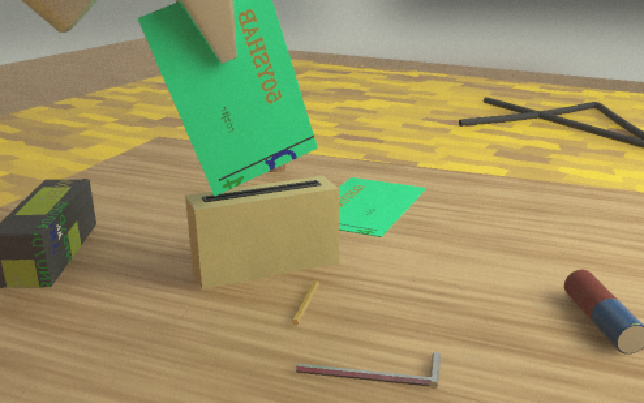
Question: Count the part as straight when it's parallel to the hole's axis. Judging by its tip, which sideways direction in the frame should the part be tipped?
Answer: Left

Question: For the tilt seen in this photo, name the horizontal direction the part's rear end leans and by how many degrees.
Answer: Left, 15°

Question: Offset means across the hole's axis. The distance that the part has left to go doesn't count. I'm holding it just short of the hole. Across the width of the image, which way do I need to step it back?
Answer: To the left.

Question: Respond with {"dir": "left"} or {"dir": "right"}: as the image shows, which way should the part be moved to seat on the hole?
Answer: {"dir": "left"}

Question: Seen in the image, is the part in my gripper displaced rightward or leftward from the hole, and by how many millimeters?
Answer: Rightward, 2 mm

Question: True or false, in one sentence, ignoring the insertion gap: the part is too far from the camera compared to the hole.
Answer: False, it is not too far from the camera.

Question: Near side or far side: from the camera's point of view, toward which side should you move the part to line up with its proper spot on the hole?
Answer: Far side

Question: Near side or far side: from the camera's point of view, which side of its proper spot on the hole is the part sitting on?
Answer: Near side

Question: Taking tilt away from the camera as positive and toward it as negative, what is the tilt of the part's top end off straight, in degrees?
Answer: -12°
